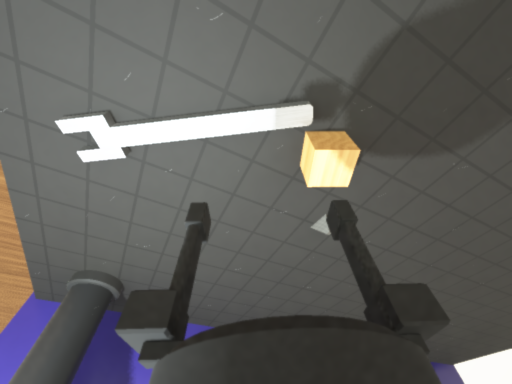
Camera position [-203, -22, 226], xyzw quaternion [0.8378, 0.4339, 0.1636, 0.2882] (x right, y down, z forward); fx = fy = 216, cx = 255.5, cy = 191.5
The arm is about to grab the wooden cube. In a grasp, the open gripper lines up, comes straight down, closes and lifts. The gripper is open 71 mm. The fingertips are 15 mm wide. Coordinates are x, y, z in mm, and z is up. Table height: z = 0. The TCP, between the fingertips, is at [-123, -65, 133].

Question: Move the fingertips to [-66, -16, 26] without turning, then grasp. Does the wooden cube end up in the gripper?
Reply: Yes.

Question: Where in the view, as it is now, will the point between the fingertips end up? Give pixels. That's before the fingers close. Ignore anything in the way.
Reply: [331, 152]

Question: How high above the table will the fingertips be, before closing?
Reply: 26 mm
